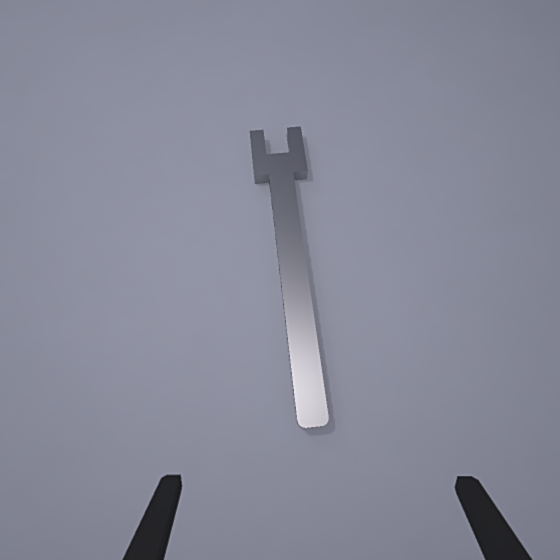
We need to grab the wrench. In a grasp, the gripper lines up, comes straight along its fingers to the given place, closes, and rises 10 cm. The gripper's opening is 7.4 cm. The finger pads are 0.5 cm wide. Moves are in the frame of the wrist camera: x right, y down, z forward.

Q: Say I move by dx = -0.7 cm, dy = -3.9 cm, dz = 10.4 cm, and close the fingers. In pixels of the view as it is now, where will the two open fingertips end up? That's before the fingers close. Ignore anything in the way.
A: (217, 308) and (356, 308)

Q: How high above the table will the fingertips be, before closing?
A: 0.6 cm

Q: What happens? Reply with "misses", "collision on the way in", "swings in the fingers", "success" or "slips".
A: success
